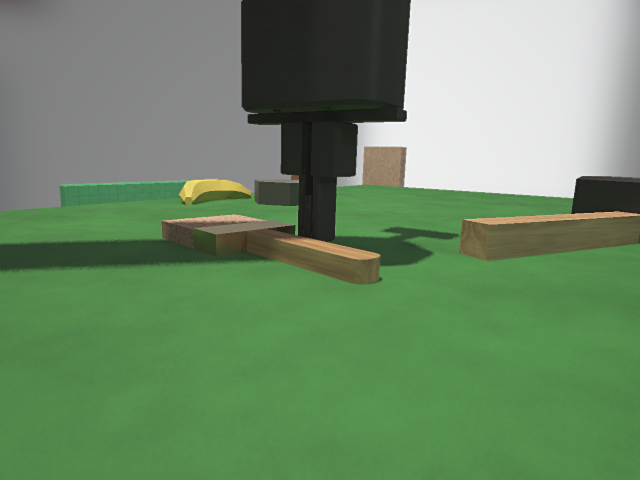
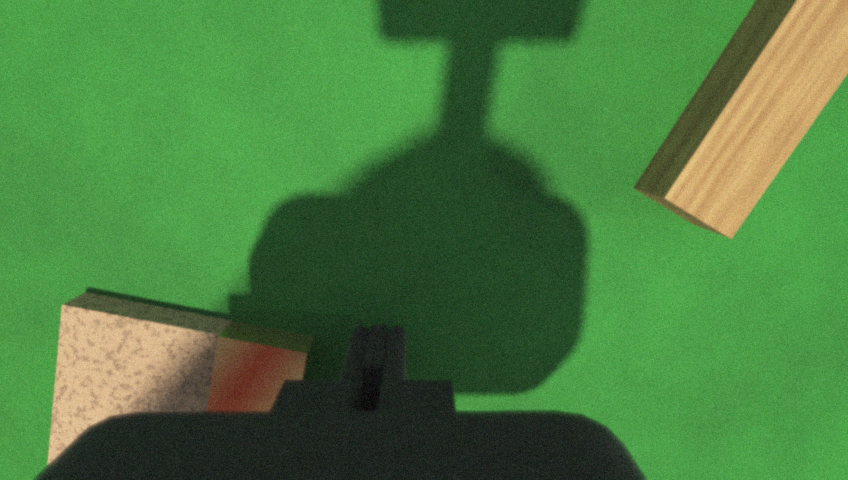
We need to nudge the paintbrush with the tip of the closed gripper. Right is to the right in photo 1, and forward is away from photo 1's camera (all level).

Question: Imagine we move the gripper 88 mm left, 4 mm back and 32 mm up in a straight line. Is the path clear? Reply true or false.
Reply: false
